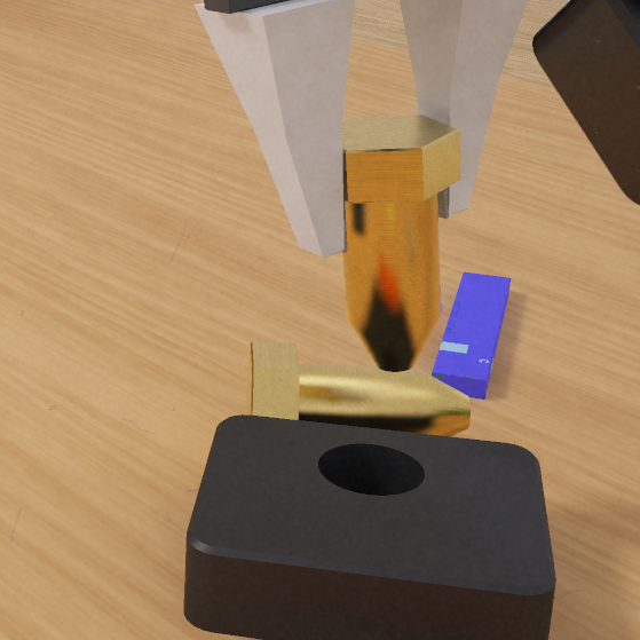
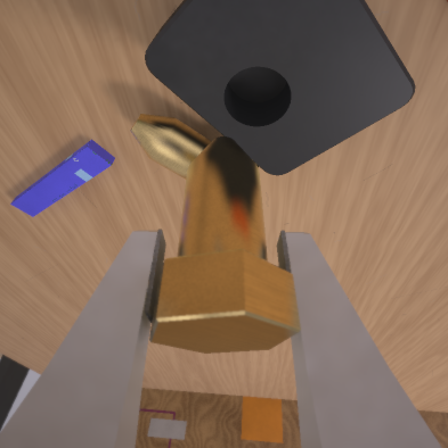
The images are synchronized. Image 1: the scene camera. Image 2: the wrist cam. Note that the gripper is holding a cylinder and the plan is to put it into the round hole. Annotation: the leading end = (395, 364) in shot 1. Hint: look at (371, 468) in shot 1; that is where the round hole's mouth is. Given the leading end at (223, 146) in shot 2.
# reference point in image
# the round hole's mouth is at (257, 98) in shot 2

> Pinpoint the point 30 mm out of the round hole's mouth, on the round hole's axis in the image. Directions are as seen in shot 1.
(380, 358)
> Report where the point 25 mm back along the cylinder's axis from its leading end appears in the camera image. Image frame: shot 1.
(391, 270)
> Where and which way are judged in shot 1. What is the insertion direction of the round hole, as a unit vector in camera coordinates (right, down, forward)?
[0.00, 0.95, 0.32]
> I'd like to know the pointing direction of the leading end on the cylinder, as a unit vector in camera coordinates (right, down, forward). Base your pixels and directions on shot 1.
[0.11, 0.95, 0.30]
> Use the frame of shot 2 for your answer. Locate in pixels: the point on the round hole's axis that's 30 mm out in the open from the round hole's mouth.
(256, 147)
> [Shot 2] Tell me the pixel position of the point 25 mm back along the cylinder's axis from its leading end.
(222, 205)
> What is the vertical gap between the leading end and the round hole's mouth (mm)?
23.6
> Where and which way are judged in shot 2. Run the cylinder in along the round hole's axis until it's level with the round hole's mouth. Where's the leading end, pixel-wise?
(228, 109)
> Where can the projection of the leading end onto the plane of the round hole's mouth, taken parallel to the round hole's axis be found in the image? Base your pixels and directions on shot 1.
(388, 448)
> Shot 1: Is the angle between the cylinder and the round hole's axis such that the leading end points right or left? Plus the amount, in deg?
7° right
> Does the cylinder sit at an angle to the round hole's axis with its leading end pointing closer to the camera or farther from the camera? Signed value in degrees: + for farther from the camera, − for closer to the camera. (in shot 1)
0
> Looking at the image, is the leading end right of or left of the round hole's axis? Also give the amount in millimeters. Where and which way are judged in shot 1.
3.8 mm right
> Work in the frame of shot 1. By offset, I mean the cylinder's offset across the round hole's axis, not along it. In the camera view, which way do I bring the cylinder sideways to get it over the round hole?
To the left
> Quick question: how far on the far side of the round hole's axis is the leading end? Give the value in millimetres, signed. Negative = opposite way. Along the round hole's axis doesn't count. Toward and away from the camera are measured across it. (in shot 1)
11.7
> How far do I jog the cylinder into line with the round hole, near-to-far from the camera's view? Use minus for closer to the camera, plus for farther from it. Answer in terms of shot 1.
-11.7 mm
